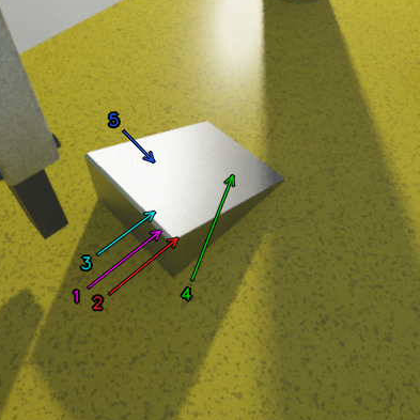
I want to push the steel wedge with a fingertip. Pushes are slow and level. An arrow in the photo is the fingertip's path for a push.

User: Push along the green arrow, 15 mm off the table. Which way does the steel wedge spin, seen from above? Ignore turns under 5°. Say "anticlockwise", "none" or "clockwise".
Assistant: anticlockwise
